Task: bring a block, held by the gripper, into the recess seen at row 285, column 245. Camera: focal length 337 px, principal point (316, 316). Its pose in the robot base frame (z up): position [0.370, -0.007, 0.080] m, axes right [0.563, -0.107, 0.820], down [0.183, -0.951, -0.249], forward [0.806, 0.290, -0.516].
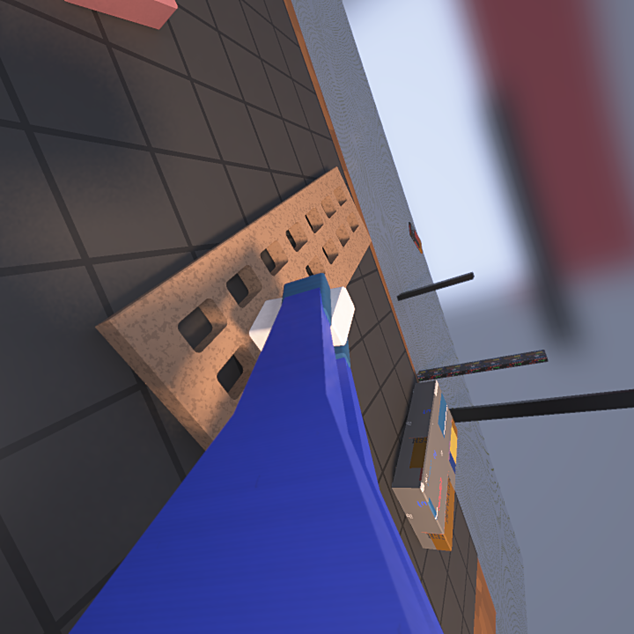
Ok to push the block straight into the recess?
Not yet. Tilt the block's tail end 8° toward the top of the picture and 3° nearer to the camera, pivoting on its tip. Twist it 11° clockwise, as seen from its tail end. Shift the block 1.32 cm toward the top of the picture and 1.01 cm further from the camera. Then slide it straight in.

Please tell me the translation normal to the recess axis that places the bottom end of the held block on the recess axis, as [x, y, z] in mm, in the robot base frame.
[3.1, 16.3, 0.0]

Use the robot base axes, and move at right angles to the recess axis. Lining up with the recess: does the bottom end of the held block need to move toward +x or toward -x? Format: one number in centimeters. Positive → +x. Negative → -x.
+0.31

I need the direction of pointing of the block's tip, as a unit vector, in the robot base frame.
[-0.11, 0.11, -0.99]

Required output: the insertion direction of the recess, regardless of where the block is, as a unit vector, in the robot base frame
[0.00, 0.00, -1.00]

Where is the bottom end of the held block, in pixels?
(264, 326)

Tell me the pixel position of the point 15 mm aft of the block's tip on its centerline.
(310, 319)

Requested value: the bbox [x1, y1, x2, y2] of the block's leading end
[246, 298, 279, 354]

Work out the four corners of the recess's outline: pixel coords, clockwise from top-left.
(223, 284), (248, 262), (264, 287), (241, 310)

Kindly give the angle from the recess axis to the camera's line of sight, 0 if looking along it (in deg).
49°

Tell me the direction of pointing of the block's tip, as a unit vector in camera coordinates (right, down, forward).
[-0.88, 0.13, 0.45]

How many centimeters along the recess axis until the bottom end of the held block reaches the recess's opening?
0.98 cm

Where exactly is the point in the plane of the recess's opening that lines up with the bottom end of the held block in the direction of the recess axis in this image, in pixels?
(240, 333)

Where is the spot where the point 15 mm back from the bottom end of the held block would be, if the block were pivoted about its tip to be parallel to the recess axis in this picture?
(307, 312)
